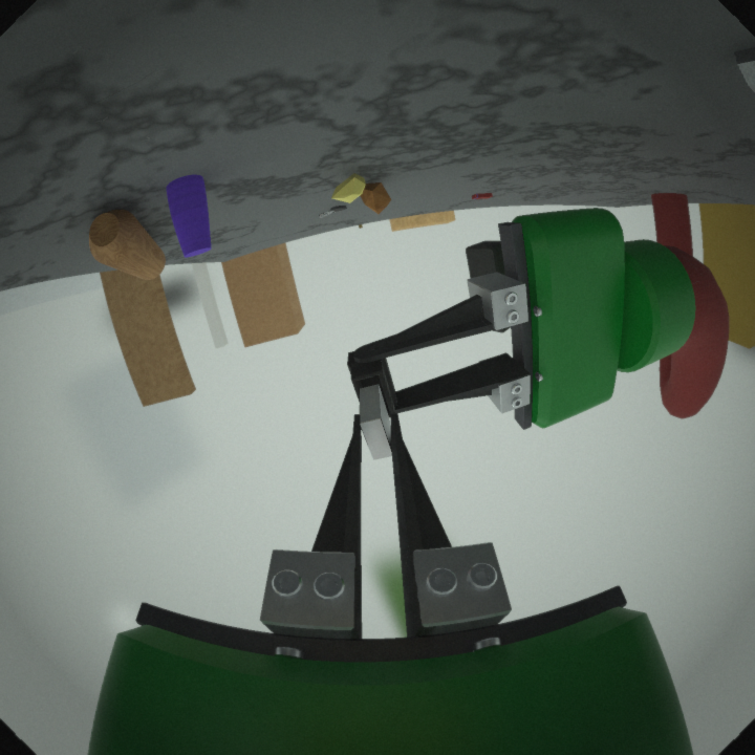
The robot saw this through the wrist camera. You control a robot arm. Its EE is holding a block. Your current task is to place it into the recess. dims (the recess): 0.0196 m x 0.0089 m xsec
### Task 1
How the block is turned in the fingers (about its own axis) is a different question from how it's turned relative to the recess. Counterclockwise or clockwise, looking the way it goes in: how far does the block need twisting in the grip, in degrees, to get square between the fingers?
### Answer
clockwise, 14.8 degrees
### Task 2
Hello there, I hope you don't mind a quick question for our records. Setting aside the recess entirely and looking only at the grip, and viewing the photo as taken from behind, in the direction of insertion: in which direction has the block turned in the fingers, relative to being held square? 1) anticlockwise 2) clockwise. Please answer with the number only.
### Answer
1
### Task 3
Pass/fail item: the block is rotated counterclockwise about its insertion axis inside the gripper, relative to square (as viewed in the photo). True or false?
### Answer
True
